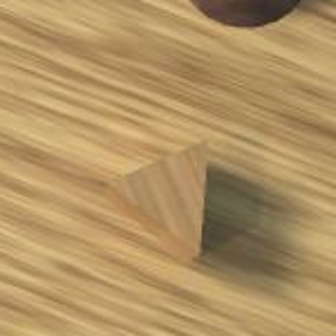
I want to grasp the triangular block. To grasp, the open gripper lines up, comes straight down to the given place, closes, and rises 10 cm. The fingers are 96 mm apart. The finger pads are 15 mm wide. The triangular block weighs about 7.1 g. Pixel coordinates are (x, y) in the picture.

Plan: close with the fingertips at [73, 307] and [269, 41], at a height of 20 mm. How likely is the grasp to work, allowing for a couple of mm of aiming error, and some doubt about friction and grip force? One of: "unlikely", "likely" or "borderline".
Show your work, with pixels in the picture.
Way in: clear.
The fingers overlap it by 6 mm from their tips.
Width at the pads: 26 mm
Once gripped, the pads press on it head-on.
Weight: about 7.1 g
Center of mass: [166, 198], 4 mm horizontally from the middle of where it's gripped
The pads can hold that.
Answer: likely
